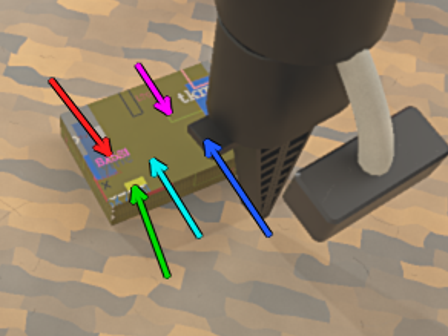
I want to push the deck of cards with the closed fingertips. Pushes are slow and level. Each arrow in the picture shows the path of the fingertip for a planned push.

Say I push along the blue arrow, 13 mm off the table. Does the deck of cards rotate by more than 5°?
Yes
